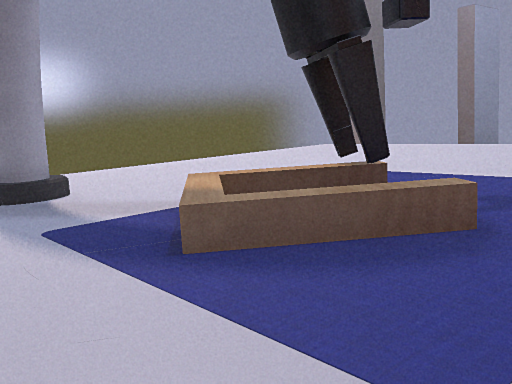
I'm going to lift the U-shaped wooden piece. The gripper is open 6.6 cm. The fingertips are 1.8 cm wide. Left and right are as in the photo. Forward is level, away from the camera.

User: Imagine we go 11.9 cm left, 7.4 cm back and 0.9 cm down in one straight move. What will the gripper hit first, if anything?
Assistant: The U-shaped wooden piece
